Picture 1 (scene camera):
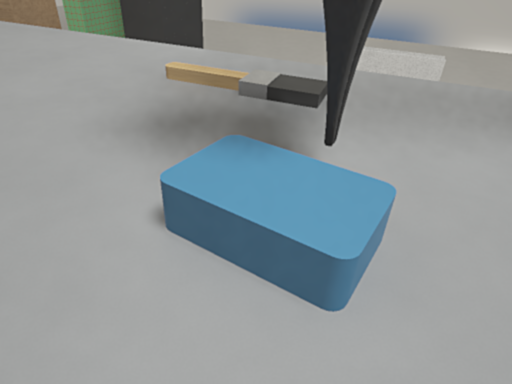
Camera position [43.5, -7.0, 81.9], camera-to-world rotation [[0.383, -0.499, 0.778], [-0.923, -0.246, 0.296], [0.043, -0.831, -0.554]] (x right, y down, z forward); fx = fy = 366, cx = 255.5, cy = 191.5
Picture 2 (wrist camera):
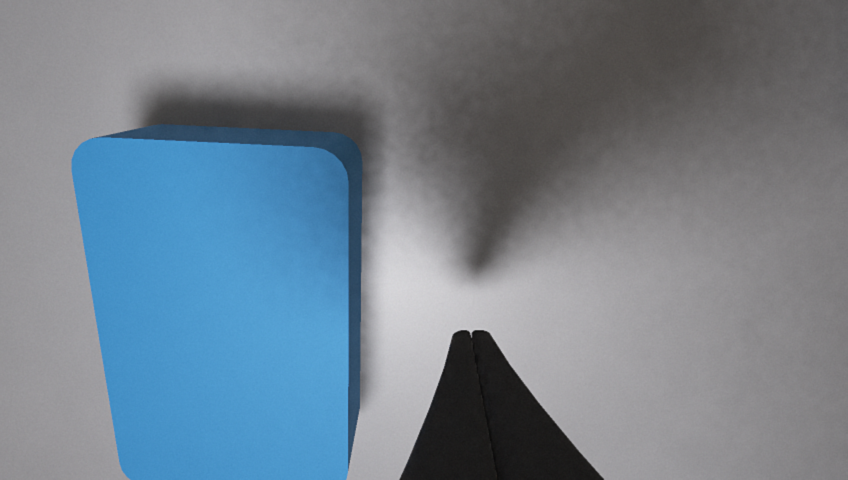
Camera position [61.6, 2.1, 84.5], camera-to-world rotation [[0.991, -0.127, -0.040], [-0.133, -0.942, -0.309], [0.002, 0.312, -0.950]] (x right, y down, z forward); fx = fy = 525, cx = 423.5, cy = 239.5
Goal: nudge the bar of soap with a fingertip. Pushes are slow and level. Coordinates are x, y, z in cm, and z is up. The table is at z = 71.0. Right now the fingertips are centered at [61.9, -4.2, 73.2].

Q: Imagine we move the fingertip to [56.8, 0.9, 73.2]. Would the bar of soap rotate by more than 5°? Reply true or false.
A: true

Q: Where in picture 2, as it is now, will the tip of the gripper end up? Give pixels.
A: [209, 158]

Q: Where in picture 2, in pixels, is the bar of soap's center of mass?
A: [242, 311]

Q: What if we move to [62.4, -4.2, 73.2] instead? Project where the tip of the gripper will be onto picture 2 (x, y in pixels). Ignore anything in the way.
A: [492, 334]

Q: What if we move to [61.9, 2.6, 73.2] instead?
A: [435, 41]

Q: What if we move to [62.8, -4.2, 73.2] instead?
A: [506, 332]

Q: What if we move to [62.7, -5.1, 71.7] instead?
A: [499, 337]
